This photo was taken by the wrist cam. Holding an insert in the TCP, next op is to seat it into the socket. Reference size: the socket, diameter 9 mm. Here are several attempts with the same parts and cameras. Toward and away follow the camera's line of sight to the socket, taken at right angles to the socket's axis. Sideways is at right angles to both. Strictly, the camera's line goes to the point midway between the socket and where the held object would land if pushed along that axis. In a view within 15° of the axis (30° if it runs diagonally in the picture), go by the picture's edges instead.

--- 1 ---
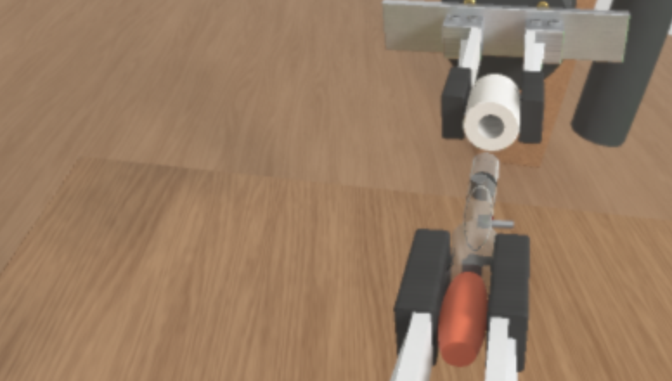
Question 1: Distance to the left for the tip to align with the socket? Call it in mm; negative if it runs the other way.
0.0

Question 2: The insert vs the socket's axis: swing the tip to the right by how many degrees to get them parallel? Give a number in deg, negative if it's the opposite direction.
0

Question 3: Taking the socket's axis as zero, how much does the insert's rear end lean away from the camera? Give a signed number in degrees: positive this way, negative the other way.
0

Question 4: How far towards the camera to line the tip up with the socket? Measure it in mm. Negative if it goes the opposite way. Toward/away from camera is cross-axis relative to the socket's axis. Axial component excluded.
0.0
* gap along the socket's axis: 24.7 mm

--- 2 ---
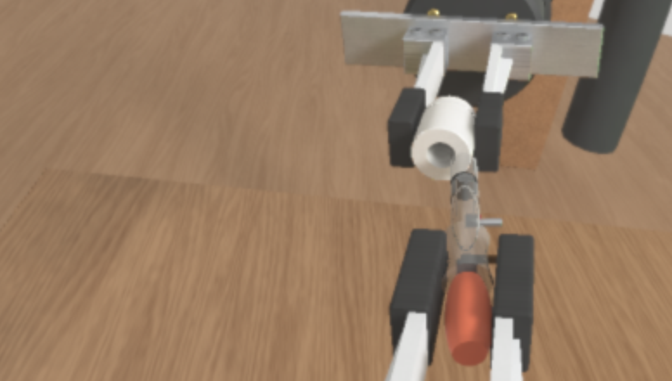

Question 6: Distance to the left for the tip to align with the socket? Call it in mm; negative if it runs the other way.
7.0

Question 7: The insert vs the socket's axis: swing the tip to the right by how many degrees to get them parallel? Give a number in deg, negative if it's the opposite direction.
7

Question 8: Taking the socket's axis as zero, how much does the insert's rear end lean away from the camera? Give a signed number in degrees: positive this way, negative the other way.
-2
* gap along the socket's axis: 4.1 mm

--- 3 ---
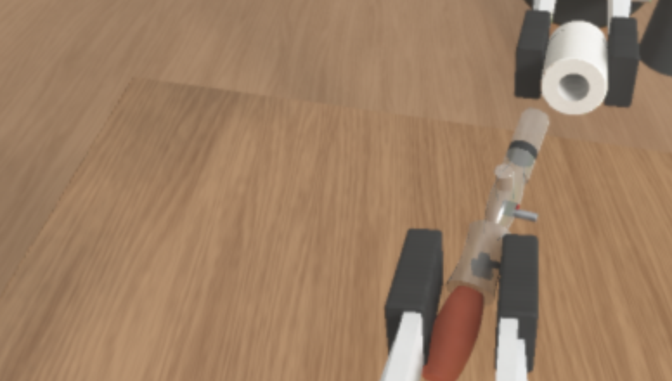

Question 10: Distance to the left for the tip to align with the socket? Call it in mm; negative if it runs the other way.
-9.3

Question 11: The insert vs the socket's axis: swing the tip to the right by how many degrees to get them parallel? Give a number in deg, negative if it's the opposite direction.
-9

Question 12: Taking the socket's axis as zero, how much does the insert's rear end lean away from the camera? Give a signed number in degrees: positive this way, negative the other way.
17

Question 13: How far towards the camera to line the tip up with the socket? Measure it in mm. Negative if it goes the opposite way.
4.7
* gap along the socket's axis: 10.5 mm

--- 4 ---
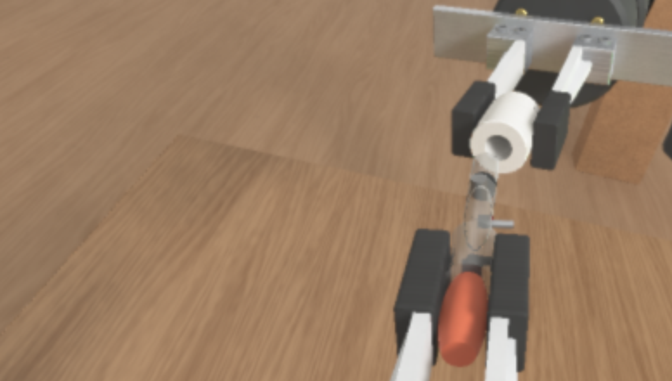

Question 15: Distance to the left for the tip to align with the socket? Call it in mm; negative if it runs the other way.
-1.0

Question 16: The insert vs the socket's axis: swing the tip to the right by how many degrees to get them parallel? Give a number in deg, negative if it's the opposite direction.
11

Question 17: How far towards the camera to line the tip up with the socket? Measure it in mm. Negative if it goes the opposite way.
1.0
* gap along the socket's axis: 9.8 mm

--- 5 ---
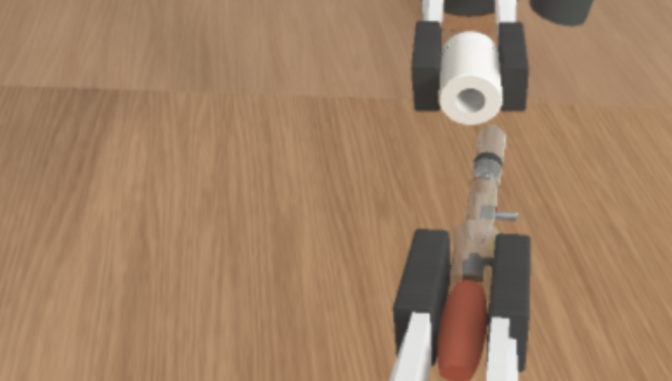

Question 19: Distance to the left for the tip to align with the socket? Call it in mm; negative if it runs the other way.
6.0

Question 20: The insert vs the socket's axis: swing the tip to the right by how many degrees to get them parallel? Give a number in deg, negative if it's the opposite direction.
-7

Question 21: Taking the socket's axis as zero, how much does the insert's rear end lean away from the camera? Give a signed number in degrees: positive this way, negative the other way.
0

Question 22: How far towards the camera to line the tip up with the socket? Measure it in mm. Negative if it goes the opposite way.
4.2
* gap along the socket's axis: 11.3 mm

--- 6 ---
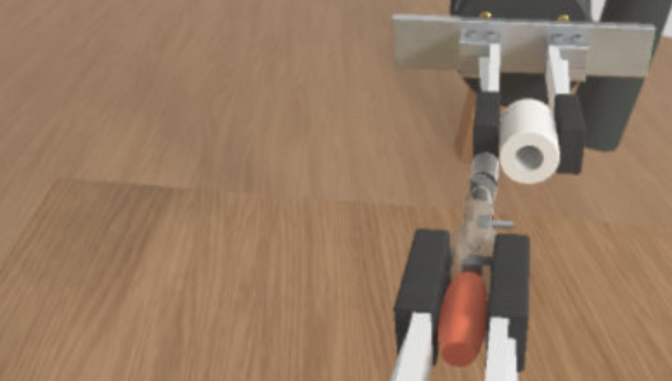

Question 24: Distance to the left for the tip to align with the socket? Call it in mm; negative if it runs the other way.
-13.0

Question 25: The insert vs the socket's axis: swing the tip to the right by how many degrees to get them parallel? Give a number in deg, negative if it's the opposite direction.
-2

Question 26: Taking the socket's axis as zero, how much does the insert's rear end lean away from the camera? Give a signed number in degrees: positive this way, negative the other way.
0

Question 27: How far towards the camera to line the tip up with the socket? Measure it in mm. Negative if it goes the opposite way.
-0.8
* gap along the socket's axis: 4.6 mm

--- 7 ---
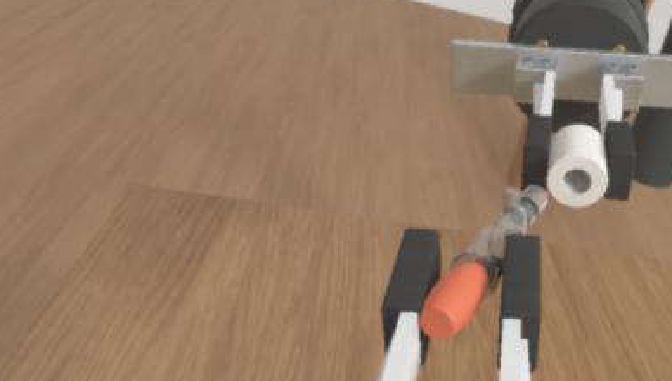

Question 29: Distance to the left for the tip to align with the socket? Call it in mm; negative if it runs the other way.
-12.3

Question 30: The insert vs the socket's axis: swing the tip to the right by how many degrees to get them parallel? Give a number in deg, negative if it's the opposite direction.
-12

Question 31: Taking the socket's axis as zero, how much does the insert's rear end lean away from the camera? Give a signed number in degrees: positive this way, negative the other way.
-10

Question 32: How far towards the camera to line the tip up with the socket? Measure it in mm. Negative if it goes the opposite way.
2.8
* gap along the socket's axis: 6.2 mm

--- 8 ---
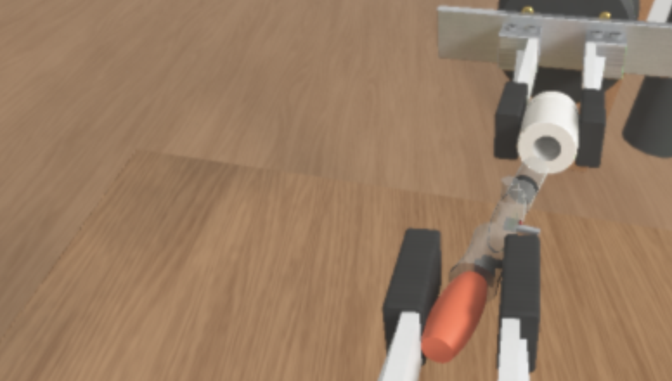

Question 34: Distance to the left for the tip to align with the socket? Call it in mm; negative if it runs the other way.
-2.6

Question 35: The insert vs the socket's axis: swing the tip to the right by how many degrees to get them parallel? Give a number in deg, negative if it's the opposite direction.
-10

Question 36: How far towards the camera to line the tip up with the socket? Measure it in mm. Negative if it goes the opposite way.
0.7
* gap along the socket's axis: 11.5 mm
